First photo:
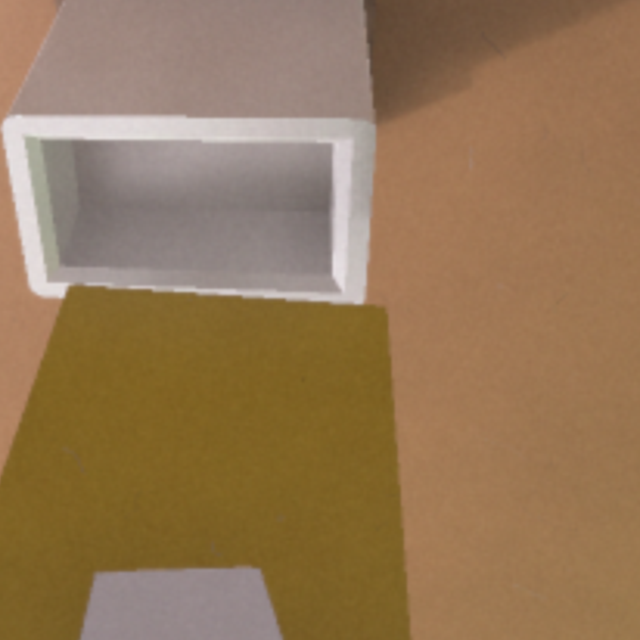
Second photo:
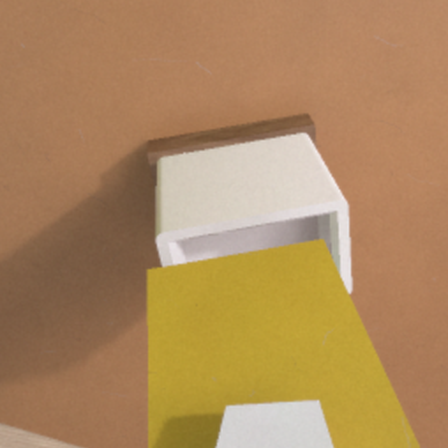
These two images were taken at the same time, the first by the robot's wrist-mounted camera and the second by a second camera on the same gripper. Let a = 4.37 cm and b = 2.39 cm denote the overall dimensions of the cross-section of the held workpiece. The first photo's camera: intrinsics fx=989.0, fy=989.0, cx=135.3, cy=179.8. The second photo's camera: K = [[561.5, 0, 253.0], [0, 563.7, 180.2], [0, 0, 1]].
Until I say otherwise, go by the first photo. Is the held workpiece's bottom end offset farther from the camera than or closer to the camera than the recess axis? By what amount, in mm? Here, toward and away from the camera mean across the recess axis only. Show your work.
The first photo: tip at (223,356), recess at (188,216)
The second photo: tip at (241,289), recess at (259,266)
Let g be the gap along the axis, d the offset away from the first photo's camera, and s the offset to the right in the first photo
s ≈ 8.2 mm
In the first photo it looks 19.0 mm out along the axis: 0.6 g + 0.8 d - 0.04 s = 19.0
In the second photo it looks 4.3 mm out along the axis: 0.62 g - 0.77 d - 0.18 s = 4.3
Solving: g = 20.4 mm, d = 8.9 mm
So: 8.9 mm farther

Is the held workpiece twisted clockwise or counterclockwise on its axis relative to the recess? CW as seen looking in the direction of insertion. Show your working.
Across its tip, its midline runs from (80,345) to (374,368)
Matched to the recess, that would run from (80,347) to (374,365)
So it's rolled about 2° clockwise
So: clockwise

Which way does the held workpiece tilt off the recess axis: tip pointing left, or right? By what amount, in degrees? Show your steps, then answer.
Tip at (223,356)
30 mm back along its center line: (201,528)
If it were straight, that would be at (204,533)
The difference has a component of 4.6 px left
At about 8.43 px/mm, that's 4.6 / 8.43 = 0.5 mm
Its rear end leans asin(0.5 / 30) = 1° that way, so its tip points right
So: 1° right
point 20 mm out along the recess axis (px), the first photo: (173,300)
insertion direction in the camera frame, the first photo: [0.15, -0.56, 0.81]
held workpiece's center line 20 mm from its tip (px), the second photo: (254,347)
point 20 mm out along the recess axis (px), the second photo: (271,312)
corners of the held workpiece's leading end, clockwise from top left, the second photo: (150,269), (320,239), (322,307), (166,336)
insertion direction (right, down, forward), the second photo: [-0.15, -0.47, 0.87]
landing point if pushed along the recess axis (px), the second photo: (232,243)
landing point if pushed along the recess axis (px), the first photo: (233,266)

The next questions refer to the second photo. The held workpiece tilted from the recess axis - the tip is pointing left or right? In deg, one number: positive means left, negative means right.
1
